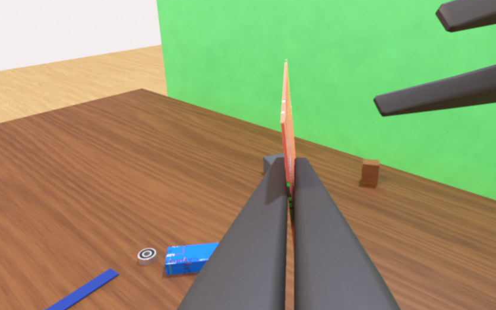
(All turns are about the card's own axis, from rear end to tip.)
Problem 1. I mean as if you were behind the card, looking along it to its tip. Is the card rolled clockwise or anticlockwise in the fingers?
Anticlockwise
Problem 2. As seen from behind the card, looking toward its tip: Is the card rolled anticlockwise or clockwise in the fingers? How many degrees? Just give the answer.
Anticlockwise, 5°
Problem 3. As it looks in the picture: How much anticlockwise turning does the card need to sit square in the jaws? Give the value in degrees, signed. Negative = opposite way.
-5
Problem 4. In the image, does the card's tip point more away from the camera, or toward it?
Away
